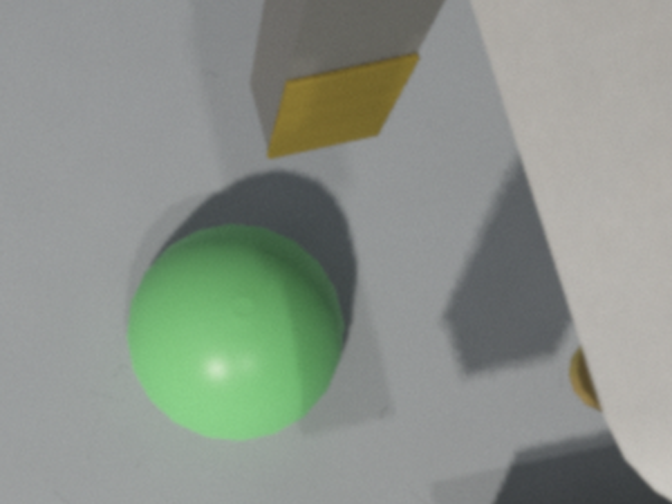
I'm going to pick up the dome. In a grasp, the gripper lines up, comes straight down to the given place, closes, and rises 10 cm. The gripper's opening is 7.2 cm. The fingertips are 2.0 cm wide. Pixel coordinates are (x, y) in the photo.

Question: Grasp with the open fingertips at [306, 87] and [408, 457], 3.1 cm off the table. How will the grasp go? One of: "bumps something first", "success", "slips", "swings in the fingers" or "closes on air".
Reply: closes on air
